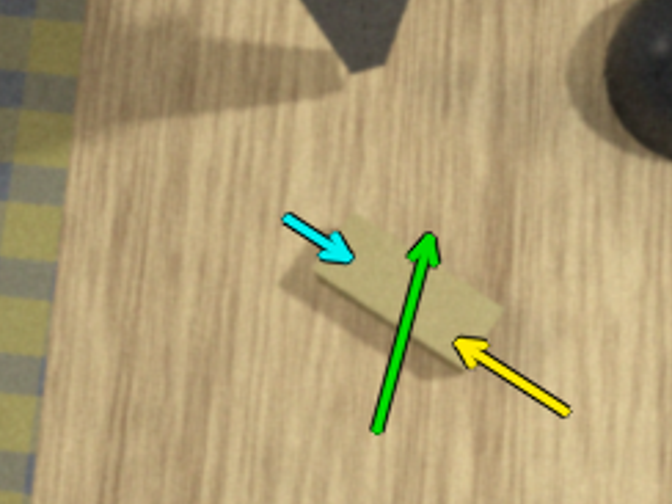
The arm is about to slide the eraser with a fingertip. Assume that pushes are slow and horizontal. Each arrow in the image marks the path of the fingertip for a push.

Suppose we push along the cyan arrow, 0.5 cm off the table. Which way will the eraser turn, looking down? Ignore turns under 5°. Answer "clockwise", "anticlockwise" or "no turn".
no turn

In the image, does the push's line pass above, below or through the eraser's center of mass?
Through it

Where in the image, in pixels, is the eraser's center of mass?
[408, 294]

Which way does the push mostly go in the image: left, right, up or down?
right
